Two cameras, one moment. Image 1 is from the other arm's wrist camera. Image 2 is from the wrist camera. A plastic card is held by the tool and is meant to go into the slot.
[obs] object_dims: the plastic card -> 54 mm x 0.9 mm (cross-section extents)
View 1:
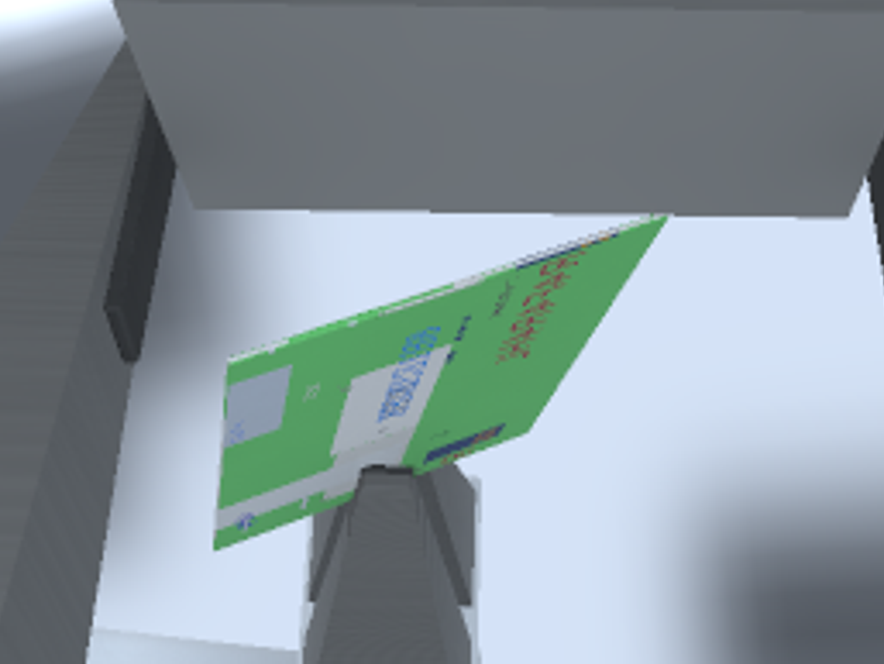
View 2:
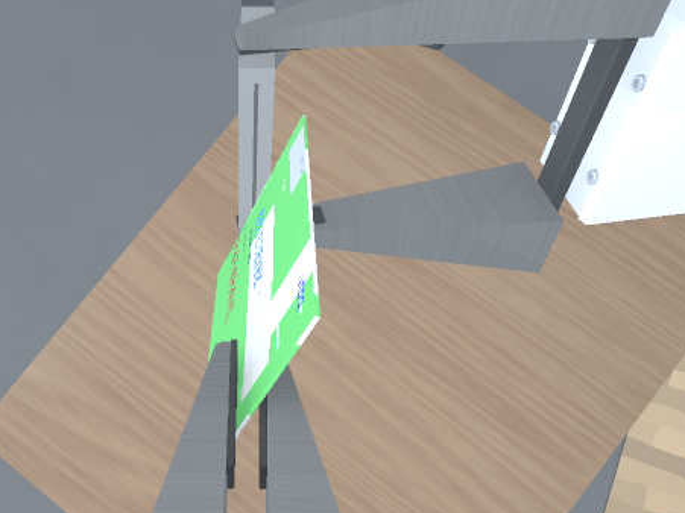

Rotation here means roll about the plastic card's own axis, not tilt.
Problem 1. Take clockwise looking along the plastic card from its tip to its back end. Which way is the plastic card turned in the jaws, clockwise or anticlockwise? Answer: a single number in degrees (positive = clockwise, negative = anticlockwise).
-24.9
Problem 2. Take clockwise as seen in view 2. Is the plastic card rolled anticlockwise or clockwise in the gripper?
clockwise
